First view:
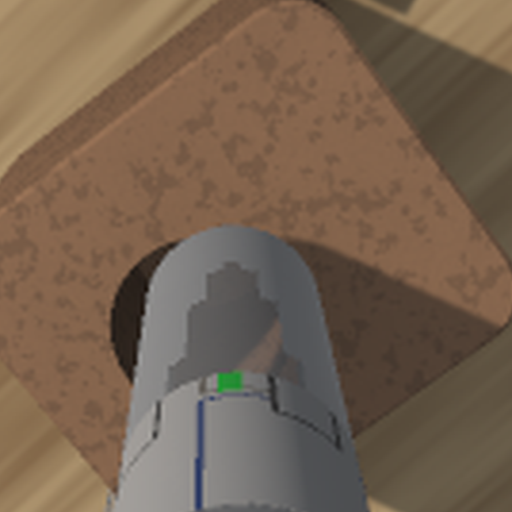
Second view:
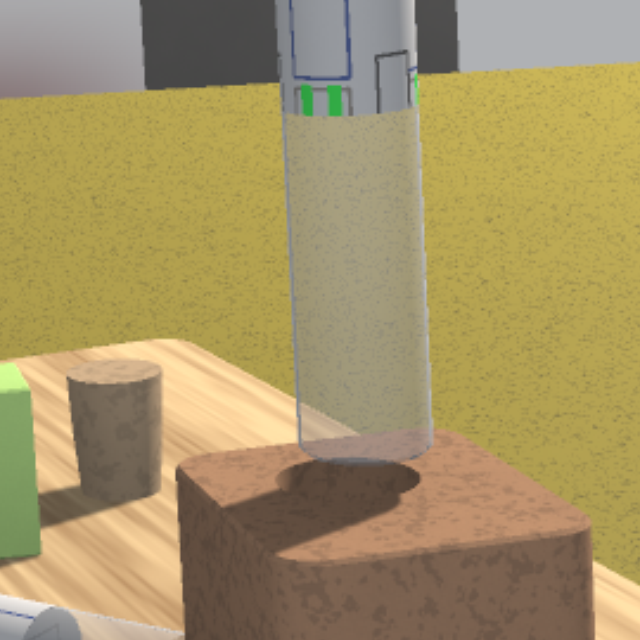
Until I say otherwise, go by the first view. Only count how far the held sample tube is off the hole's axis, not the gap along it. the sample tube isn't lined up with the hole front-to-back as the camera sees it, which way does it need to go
back, away from the camera
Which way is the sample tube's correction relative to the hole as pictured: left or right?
Left
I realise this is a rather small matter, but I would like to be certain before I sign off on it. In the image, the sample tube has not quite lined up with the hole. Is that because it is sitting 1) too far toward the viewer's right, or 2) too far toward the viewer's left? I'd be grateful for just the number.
1
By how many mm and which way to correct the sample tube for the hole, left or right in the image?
3.9 mm left
